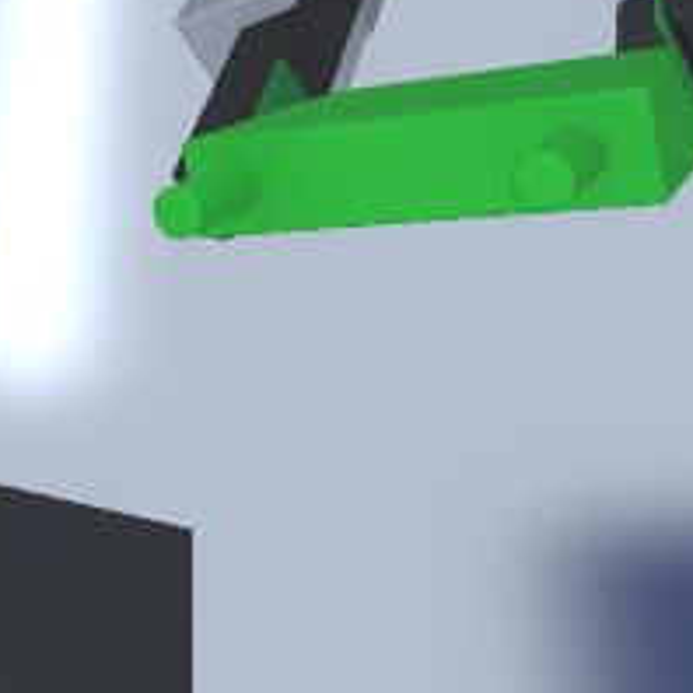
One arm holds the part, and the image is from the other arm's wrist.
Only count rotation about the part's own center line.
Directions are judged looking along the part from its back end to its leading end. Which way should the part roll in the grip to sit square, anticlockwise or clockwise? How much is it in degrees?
10° clockwise
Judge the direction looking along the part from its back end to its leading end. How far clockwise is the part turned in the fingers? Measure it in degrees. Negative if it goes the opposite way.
-10
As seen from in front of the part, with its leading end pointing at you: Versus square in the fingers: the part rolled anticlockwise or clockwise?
clockwise
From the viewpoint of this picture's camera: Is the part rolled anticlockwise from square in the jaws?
no
